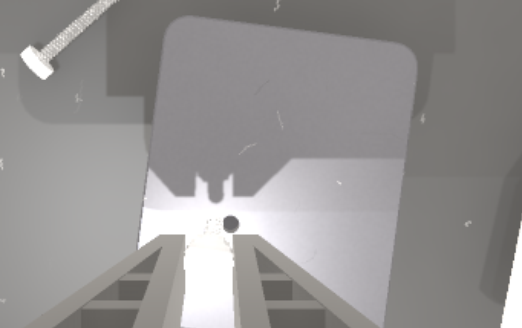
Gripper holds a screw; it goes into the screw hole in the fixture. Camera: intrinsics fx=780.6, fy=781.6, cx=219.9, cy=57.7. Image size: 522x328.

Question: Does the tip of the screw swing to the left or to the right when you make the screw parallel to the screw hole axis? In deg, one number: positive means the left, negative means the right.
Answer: +2

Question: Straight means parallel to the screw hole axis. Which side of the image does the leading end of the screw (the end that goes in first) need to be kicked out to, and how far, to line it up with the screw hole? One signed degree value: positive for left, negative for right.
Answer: 2°

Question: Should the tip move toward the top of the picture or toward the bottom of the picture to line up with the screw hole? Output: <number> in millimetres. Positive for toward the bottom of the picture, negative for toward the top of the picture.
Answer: +3

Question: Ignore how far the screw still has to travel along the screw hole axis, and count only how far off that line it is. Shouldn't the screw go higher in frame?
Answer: No
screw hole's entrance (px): (230, 224)
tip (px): (214, 223)
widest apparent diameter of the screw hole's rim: 18 px
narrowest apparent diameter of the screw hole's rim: 18 px
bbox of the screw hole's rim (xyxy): [221, 215, 239, 233]
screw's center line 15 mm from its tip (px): (211, 244)
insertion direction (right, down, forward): [0.00, 0.00, 1.00]
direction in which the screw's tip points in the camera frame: [0.03, 0.00, 1.00]

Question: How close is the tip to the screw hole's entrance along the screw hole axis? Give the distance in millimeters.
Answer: Unclear from nearly end-on: about 9 to 25 mm. A side view would help.
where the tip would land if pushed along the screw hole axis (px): (215, 210)
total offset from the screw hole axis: 4 mm
